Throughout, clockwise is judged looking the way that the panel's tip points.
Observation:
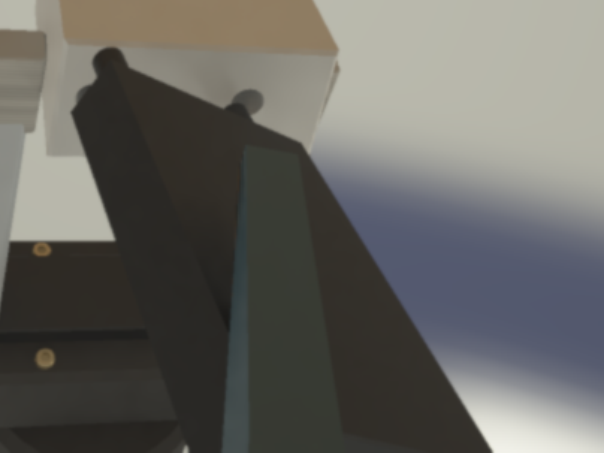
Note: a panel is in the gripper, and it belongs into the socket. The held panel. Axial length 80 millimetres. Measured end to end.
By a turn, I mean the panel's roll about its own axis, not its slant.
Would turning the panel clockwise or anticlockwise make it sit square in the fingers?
anticlockwise
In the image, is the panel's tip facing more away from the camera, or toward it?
away
